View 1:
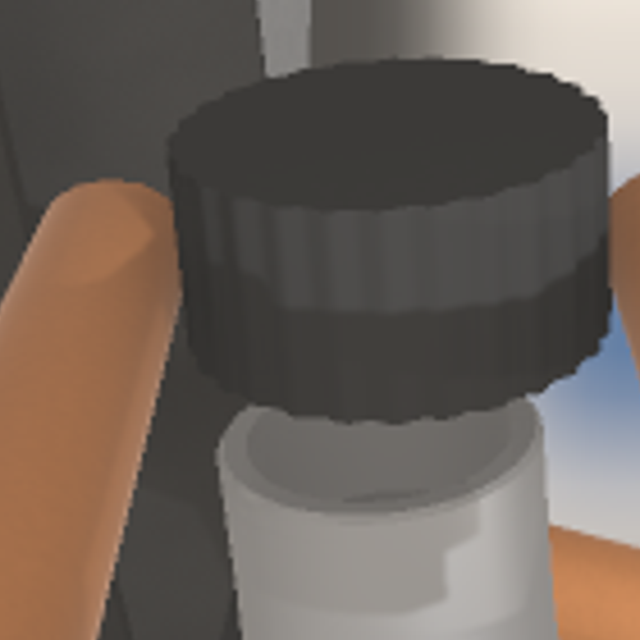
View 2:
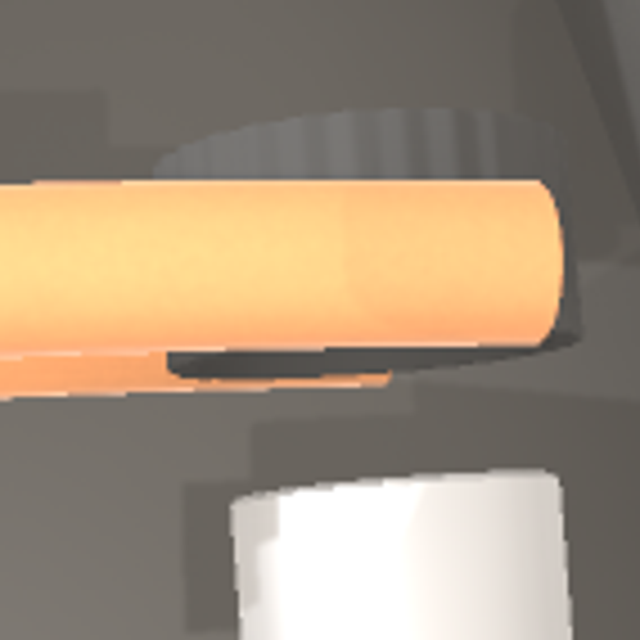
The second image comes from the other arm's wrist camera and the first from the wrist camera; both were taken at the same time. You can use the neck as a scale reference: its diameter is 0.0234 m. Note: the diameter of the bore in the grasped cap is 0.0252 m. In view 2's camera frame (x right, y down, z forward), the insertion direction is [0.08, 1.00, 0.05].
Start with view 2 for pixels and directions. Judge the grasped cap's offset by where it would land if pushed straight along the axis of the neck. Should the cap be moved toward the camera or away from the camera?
away from the camera
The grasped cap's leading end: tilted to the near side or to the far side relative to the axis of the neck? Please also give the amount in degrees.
2° to the far side
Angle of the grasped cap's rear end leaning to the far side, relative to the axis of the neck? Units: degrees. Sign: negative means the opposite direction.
-2
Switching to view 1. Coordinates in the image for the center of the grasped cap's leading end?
[399, 321]
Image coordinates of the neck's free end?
[379, 432]
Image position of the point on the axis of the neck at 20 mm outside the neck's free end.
[352, 171]
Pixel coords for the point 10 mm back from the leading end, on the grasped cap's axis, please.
[390, 186]
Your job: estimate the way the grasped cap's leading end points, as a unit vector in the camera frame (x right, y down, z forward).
[0.07, 0.93, 0.36]
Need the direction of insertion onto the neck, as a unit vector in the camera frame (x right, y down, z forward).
[0.10, 0.93, 0.35]
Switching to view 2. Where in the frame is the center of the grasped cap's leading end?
[375, 355]
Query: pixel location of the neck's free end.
[394, 487]
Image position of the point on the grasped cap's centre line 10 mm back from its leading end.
[363, 215]
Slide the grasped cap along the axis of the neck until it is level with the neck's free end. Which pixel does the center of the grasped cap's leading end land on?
[386, 486]
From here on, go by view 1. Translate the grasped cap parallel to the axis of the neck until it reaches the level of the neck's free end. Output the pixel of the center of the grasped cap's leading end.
[410, 437]
